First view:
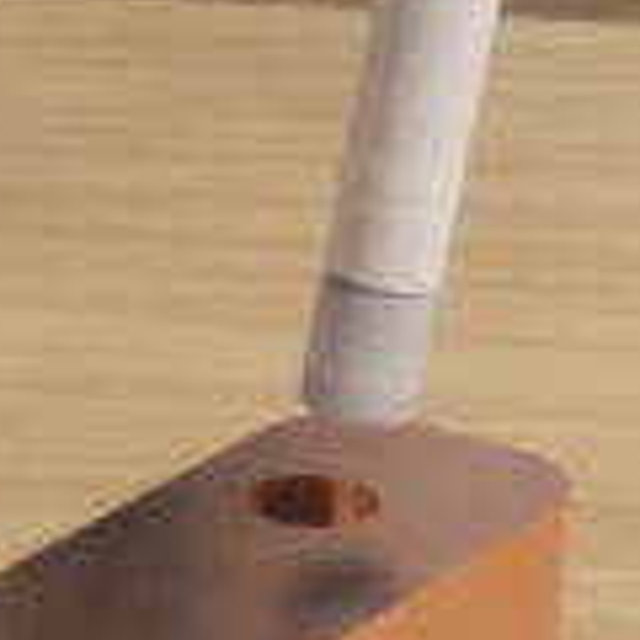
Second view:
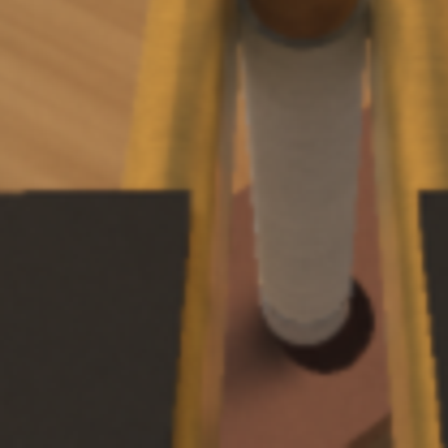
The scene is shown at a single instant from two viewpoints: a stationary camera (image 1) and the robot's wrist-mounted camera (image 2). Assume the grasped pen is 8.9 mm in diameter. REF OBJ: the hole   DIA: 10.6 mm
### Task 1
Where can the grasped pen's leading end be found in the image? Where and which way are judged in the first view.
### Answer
(352, 417)

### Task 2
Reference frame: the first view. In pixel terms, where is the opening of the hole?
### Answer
(311, 501)

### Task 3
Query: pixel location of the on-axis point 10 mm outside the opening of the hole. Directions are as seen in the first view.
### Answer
(316, 376)

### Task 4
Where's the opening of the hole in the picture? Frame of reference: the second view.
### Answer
(323, 319)

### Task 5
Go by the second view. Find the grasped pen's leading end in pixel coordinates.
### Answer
(305, 300)

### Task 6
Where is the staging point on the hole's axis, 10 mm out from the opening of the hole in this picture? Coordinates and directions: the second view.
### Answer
(340, 297)

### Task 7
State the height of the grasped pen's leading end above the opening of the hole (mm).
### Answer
7

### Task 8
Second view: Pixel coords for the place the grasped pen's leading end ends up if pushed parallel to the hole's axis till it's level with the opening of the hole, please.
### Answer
(295, 314)

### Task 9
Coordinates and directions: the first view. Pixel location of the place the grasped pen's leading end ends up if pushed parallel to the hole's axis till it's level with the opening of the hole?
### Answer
(348, 498)

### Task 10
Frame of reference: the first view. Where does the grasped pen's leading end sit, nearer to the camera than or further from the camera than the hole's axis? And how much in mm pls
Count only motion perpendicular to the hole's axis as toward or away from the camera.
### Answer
1 mm further

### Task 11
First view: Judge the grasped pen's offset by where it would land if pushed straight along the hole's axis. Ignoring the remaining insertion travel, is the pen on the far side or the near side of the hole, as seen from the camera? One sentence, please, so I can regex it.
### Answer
It is on the far side.

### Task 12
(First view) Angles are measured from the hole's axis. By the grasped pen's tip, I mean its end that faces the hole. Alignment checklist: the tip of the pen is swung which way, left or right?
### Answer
left

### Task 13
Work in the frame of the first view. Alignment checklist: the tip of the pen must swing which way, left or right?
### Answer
right

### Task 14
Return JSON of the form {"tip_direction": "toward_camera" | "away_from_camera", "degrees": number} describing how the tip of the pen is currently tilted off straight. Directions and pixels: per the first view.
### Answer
{"tip_direction": "toward_camera", "degrees": 4}

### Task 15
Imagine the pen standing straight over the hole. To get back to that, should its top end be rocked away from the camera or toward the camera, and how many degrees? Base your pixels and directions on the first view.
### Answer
Toward the camera, 4 degrees.
